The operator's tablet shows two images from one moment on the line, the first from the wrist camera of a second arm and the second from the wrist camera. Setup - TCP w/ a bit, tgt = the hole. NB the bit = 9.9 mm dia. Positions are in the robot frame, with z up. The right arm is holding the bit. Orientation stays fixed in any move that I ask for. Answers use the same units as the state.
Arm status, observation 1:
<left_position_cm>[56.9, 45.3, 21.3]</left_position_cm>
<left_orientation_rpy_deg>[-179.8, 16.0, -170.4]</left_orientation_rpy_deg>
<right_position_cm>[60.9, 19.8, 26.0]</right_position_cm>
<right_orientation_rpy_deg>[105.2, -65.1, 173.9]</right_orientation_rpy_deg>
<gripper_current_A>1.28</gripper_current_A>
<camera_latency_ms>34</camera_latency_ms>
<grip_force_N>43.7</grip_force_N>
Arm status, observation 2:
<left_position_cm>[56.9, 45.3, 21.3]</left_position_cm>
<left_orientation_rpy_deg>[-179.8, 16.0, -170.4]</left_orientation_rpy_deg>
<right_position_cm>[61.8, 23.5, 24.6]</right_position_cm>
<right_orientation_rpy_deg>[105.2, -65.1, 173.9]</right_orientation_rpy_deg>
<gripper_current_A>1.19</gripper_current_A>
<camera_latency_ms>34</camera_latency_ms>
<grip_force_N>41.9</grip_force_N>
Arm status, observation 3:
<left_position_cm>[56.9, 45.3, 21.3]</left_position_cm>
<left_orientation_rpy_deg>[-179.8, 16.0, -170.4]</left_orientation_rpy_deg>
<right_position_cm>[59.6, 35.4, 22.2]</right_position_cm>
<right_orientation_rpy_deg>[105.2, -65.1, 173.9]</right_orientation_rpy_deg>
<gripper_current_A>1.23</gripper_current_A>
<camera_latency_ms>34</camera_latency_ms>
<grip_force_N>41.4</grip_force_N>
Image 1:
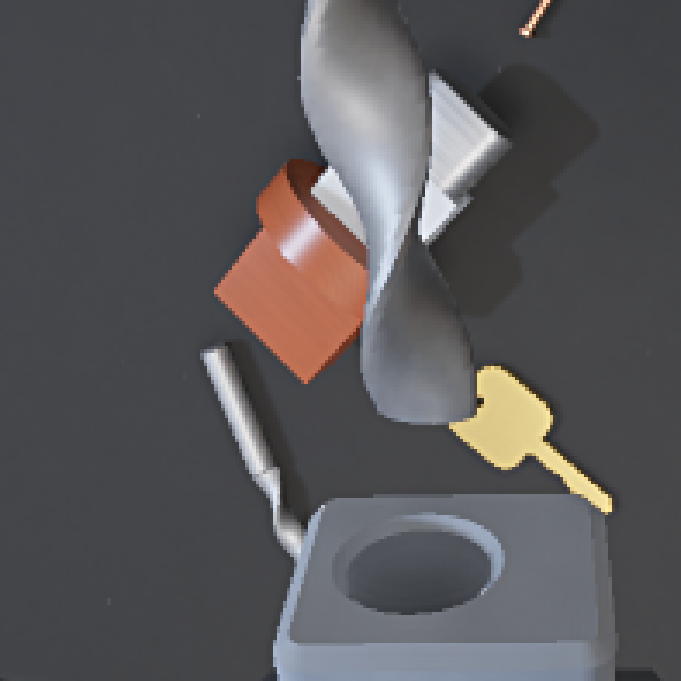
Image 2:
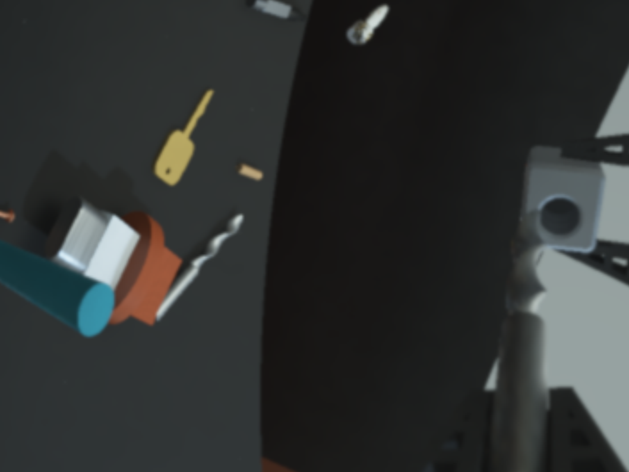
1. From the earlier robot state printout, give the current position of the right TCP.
[59.6, 35.4, 22.2]

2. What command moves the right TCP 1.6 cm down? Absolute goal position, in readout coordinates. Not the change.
[59.6, 35.4, 20.6]

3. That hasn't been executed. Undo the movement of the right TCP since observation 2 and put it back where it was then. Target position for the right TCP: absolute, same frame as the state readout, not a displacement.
[61.8, 23.5, 24.6]
